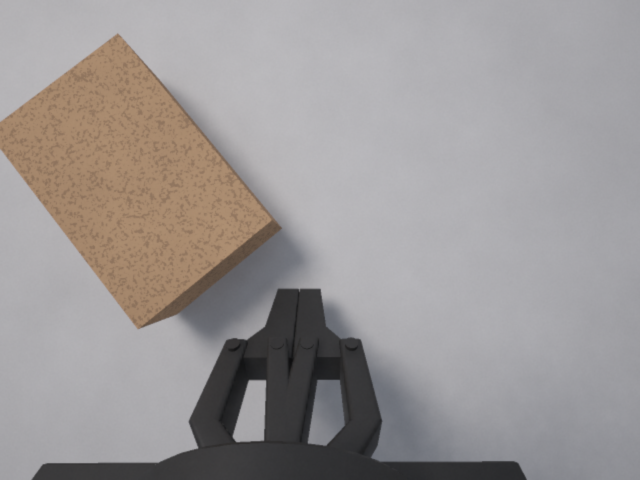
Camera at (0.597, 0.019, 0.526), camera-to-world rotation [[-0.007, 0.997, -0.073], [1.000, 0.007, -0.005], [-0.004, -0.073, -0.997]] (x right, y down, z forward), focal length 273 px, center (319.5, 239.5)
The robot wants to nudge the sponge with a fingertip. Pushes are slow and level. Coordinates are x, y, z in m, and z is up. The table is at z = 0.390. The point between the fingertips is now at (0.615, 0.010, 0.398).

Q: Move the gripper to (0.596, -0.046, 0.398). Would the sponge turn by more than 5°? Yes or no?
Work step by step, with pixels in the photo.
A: The push goes from (299, 298) to (181, 256).
In the photo, it goes mostly left.
The center of mass is at (149, 185). Projected to the push's height, it's at (158, 188).
The push's line passes below the center of mass.
Pushing left, below the center of mass, turns it clockwise.
Answer: Yes

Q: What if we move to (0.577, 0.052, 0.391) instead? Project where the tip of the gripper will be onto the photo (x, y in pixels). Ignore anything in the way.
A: (387, 219)

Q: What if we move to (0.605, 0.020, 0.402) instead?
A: (323, 278)

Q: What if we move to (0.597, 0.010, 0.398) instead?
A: (300, 258)
